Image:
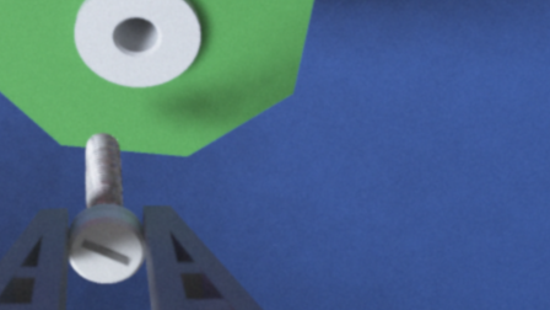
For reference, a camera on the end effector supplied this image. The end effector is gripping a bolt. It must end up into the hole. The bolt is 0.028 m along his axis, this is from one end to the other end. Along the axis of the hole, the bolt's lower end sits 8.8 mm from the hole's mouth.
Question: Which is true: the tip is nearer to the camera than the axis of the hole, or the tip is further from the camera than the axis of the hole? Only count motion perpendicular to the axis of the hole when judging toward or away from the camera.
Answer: further
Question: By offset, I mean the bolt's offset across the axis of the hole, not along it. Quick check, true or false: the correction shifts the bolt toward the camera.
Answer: True
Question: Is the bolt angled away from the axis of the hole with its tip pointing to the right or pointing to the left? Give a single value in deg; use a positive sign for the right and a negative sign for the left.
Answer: -4
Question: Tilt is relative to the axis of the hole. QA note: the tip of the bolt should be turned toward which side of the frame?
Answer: Right
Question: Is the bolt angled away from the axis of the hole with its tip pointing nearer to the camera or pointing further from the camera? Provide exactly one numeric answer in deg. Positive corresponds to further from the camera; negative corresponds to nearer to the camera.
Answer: +14
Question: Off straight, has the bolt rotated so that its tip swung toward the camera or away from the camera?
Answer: Away from the camera
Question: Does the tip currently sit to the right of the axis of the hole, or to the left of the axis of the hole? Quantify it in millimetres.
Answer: 3.5 mm left
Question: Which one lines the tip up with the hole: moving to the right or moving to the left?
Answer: right
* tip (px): x=102, y=147
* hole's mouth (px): x=136, y=37
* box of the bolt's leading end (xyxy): [86, 132, 119, 161]
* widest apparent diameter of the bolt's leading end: 33 px
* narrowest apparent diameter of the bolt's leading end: 29 px
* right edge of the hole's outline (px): x=158, y=38
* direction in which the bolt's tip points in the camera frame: [0.03, -0.40, 0.92]
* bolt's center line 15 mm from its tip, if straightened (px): x=95, y=220
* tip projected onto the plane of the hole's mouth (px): x=106, y=109
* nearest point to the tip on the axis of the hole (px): x=134, y=73
